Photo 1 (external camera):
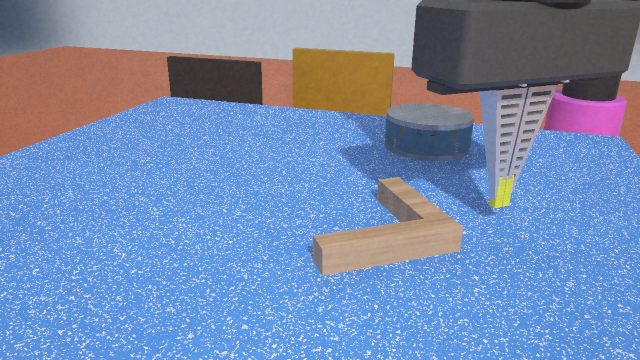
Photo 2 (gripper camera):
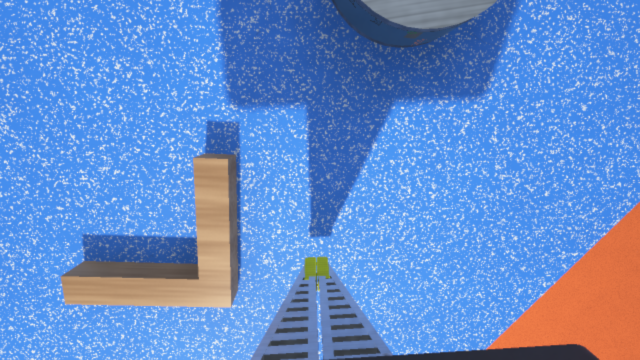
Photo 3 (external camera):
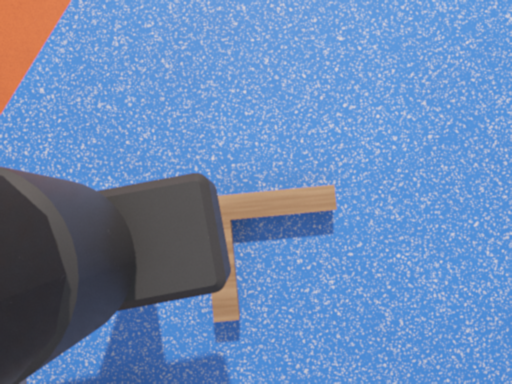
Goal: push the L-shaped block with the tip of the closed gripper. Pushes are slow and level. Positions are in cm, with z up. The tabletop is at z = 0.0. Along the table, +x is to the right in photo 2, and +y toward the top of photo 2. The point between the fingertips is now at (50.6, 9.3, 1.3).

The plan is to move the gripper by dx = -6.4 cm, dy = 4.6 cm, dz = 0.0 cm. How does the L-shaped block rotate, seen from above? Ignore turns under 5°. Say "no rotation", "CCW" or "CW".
CCW

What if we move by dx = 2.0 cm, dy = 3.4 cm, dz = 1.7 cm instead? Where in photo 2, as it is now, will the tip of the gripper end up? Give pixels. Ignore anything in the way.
(358, 216)

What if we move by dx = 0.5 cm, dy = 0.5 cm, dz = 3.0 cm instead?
(328, 283)
